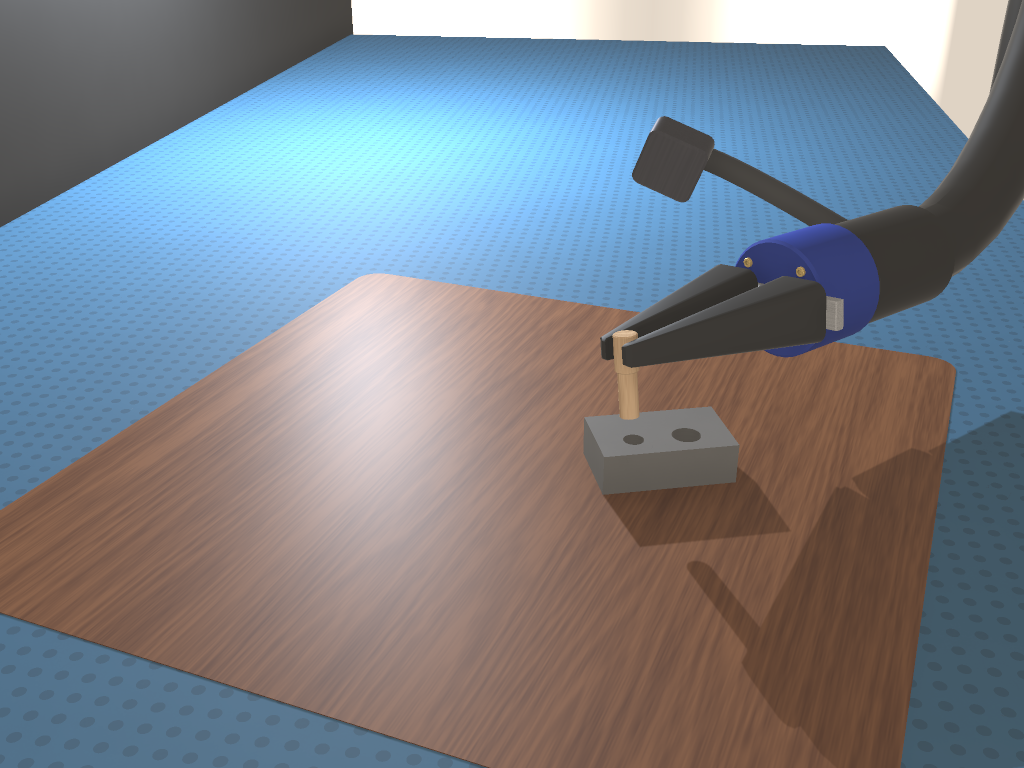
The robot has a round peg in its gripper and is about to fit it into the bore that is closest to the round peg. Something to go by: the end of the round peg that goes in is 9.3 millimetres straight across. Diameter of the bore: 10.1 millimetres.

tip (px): [629, 416]
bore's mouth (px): [633, 439]
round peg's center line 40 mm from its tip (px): [625, 334]
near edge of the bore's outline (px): [633, 444]
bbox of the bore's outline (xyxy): [623, 434, 644, 444]
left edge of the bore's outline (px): [622, 439]
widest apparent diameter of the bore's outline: 21 px
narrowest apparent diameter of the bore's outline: 10 px
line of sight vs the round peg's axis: 68°
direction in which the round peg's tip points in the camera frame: [0.09, 0.94, 0.33]
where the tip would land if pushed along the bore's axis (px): [628, 442]
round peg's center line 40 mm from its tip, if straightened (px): [633, 337]
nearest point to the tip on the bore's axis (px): [634, 413]
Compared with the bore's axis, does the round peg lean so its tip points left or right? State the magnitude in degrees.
right, 6°
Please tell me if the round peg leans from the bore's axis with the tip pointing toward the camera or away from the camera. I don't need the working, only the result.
toward
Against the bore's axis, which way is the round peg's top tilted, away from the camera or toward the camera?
away
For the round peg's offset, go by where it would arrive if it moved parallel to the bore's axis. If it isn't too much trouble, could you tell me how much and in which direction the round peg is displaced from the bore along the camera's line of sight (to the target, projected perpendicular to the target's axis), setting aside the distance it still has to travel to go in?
2.8 mm toward the camera
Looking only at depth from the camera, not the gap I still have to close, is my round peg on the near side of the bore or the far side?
It's on the near side.
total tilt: 8°
